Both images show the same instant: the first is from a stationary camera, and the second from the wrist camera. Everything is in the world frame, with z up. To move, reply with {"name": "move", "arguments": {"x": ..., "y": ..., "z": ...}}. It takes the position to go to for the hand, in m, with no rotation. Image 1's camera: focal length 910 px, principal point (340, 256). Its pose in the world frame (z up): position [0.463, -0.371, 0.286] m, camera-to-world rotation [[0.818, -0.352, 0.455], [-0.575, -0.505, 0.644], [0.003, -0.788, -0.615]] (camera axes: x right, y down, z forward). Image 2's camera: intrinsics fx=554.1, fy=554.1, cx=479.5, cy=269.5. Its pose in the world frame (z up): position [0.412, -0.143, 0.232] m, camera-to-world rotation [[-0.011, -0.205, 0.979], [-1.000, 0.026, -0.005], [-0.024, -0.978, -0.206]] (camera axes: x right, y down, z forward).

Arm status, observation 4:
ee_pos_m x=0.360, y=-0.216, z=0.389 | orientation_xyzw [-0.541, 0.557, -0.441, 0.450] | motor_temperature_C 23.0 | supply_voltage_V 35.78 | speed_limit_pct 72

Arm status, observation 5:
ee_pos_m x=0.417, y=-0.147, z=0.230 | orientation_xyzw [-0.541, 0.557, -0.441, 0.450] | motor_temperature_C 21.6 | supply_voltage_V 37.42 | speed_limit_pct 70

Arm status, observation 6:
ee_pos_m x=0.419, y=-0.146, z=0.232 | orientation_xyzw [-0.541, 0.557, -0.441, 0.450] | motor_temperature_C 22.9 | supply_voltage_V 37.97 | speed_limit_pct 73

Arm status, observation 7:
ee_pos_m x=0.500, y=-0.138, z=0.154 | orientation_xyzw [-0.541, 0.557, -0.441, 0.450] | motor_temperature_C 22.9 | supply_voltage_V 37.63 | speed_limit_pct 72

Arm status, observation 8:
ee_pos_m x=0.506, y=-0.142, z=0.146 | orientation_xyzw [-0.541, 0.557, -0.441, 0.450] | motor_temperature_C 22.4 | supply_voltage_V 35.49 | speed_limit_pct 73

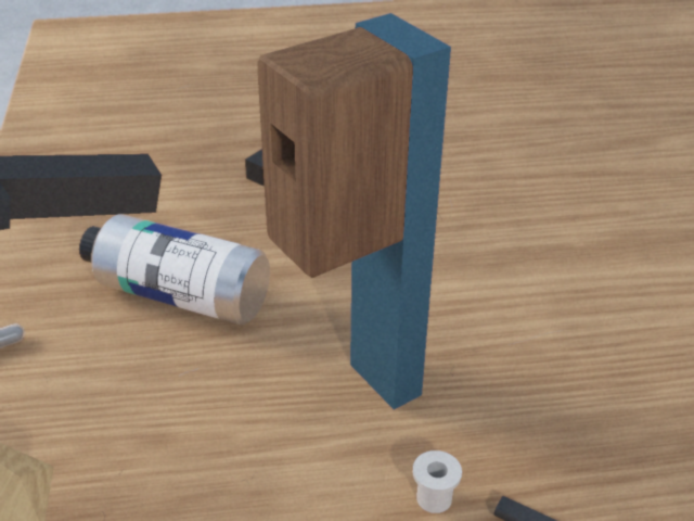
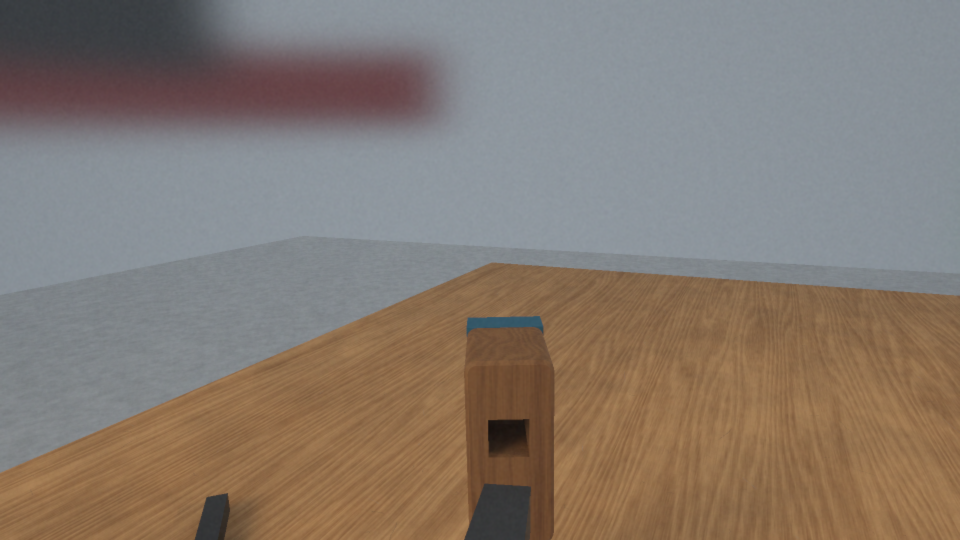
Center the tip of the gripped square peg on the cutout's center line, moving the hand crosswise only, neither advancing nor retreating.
{"name": "move", "arguments": {"x": 0.506, "y": -0.144, "z": 0.143}}
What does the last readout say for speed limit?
73%
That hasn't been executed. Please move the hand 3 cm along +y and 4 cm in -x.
{"name": "move", "arguments": {"x": 0.466, "y": -0.112, "z": 0.146}}
